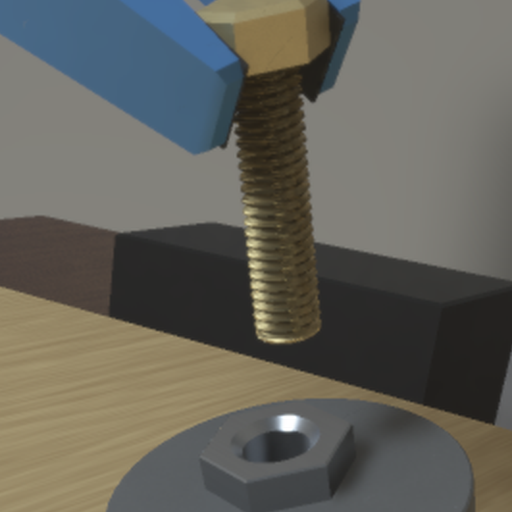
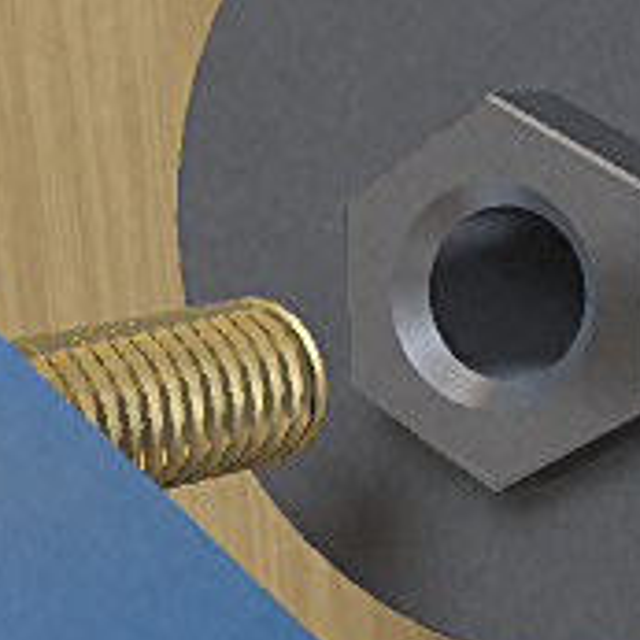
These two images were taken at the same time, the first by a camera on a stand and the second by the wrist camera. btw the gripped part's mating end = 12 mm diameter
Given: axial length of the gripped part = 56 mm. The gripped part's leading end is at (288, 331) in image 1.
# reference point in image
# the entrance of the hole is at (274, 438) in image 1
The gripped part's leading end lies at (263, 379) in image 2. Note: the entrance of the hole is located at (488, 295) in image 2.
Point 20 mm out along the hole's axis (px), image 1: (259, 345)

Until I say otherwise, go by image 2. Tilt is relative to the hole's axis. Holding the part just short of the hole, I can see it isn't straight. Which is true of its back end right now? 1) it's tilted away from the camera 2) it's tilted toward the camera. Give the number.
1

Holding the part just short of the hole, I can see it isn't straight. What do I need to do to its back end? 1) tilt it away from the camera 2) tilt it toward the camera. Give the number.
2
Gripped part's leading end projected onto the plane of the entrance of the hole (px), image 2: (442, 353)
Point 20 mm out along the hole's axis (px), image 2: (315, 317)
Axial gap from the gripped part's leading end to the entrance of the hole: 20.7 mm

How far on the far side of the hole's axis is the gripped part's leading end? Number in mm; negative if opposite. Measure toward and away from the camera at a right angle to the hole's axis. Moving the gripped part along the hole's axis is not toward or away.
4.6
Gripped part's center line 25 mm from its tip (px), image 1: (275, 195)

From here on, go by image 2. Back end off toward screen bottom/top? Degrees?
Toward screen bottom, 3°

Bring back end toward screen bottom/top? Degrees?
Toward screen top, 3°
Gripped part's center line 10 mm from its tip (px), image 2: (163, 400)

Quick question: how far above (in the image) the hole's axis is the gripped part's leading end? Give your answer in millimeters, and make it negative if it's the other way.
-3.8

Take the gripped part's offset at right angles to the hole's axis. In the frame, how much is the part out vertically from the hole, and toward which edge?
3.8 mm, toward the bottom edge
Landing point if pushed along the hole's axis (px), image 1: (302, 427)

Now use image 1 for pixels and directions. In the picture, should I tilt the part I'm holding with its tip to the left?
No

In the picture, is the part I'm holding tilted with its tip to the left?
Yes
